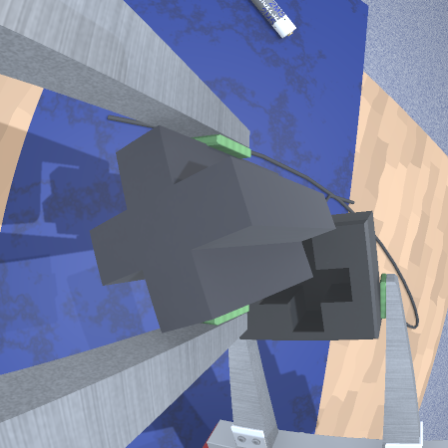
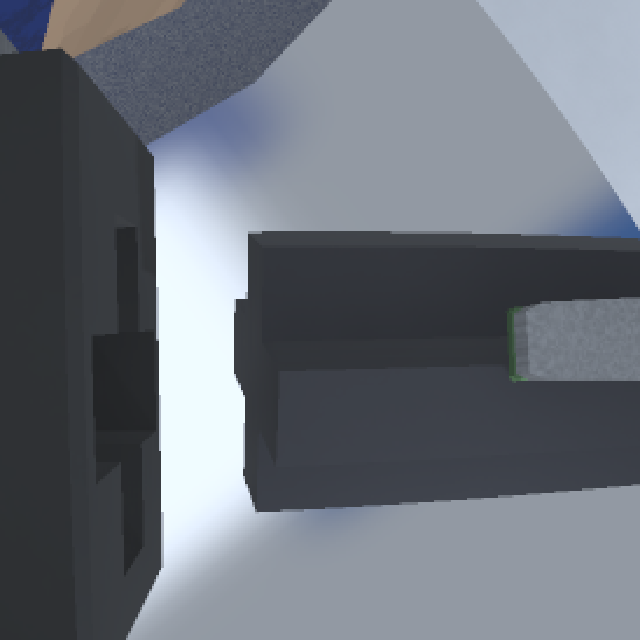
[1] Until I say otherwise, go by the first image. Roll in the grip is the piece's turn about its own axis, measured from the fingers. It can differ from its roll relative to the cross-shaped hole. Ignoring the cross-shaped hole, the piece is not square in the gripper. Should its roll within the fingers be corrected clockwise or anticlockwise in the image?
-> Clockwise
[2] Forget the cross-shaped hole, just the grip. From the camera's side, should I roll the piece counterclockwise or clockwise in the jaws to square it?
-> clockwise
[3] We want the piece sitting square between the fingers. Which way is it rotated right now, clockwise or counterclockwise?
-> Right now it's rotated counterclockwise, by 20°.
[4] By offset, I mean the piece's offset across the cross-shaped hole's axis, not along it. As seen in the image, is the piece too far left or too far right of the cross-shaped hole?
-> Too far left
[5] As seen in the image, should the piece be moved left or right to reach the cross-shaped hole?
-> Right
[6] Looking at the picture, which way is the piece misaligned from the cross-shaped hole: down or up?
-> Up
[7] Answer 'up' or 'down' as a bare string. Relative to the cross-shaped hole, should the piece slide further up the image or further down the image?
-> down
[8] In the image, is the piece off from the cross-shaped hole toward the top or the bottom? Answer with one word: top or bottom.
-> top
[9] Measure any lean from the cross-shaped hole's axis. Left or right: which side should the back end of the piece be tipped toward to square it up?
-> Right
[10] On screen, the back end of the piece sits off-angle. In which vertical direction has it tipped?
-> Up
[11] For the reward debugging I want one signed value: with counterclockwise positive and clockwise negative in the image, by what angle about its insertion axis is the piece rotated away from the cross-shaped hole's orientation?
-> 15°
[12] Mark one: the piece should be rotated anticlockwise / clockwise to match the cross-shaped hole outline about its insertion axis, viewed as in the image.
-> clockwise
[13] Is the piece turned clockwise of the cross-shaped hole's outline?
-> No.
